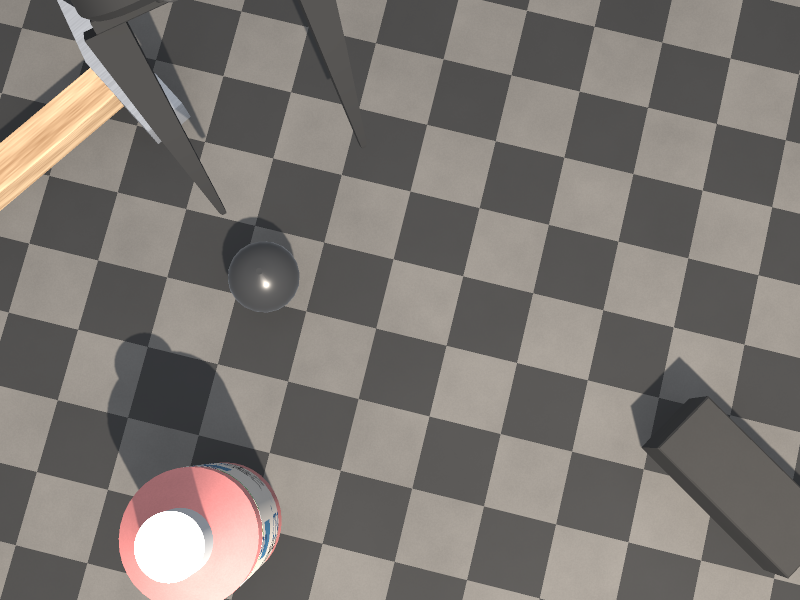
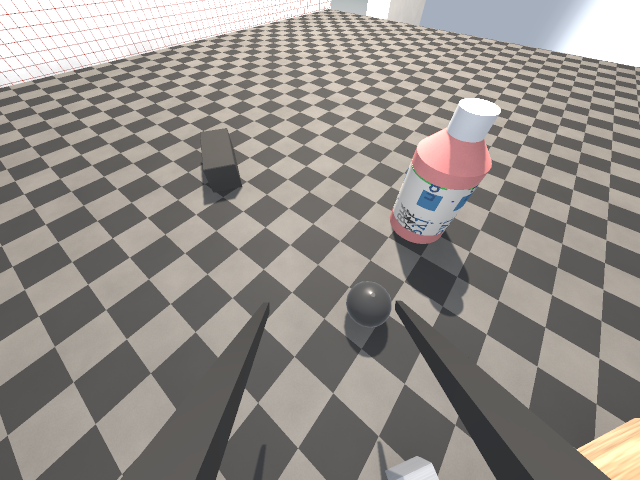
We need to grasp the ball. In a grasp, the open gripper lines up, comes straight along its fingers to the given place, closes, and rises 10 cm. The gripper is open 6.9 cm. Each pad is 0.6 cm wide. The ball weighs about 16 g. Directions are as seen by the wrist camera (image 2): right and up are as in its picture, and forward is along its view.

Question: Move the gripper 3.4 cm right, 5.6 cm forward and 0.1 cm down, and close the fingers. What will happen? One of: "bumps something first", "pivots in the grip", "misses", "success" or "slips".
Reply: slips
